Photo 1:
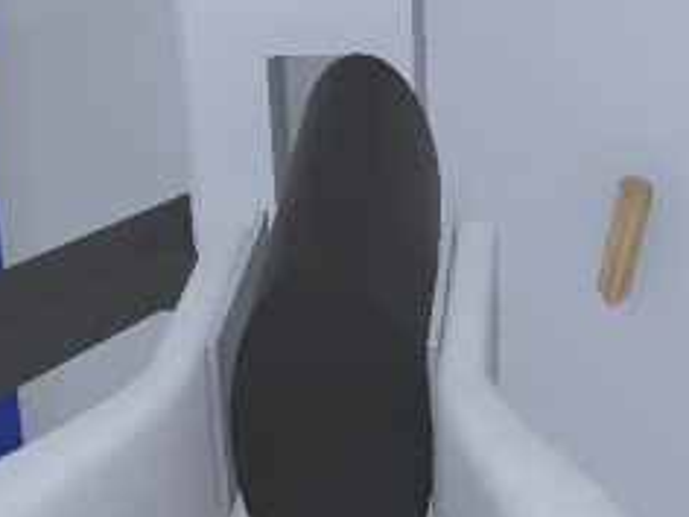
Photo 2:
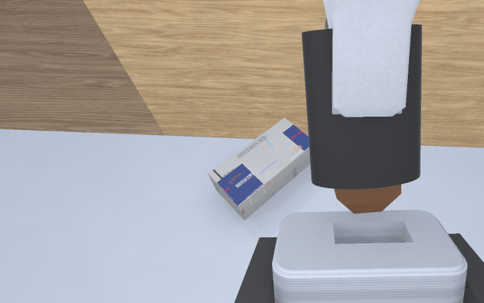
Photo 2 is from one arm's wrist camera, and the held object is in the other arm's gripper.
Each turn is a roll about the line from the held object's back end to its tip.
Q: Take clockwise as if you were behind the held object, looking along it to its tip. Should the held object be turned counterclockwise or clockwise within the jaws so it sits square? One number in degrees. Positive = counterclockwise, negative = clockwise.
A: -3.7
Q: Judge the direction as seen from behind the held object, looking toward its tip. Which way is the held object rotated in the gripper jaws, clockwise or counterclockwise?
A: counterclockwise
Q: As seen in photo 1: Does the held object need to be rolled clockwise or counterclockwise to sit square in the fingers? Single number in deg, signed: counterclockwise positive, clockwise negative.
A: -3.7
